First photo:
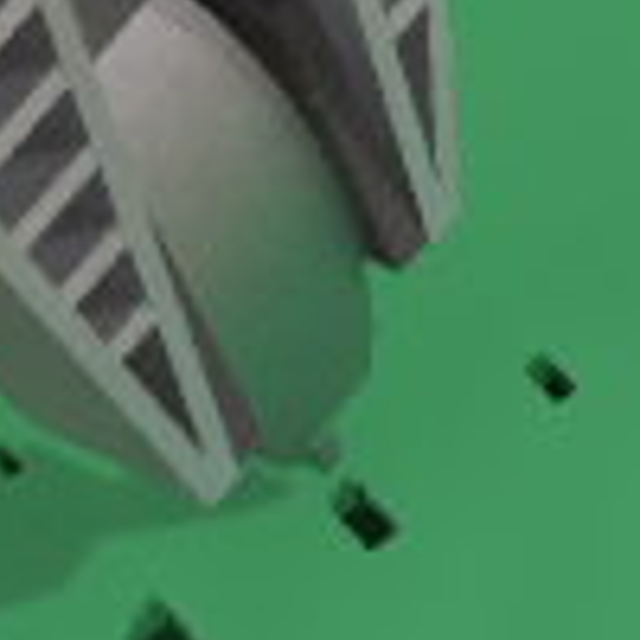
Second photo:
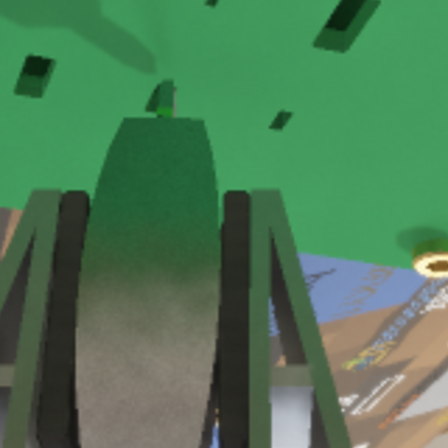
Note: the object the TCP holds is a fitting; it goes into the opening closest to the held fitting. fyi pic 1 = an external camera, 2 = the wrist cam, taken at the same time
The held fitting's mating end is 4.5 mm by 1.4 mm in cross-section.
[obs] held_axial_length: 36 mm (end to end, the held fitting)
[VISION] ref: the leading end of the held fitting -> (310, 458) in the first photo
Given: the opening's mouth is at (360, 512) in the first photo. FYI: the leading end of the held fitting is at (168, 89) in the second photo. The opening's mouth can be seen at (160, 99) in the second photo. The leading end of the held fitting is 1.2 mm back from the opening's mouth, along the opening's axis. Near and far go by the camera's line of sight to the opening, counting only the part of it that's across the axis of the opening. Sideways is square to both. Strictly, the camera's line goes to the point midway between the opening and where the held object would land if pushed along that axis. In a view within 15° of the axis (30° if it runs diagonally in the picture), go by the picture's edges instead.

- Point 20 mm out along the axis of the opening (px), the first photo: (234, 271)
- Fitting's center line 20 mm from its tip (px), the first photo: (181, 217)
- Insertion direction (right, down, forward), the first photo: [0.25, 0.56, 0.79]
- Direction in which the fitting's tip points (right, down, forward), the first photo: [0.26, 0.55, 0.79]
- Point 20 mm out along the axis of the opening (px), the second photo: (147, 304)
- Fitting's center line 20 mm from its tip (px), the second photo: (154, 299)
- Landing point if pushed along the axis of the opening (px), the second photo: (169, 77)
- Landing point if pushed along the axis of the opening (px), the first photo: (317, 472)

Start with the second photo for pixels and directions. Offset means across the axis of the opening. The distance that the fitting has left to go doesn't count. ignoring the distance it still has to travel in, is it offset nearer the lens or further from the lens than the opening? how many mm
nearer the lens, 4 mm

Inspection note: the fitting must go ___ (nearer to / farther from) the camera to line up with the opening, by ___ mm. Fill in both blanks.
Farther from, 4 mm

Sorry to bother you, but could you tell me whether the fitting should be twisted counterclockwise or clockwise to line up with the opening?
Clockwise

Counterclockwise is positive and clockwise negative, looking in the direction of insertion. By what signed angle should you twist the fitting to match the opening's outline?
-19°
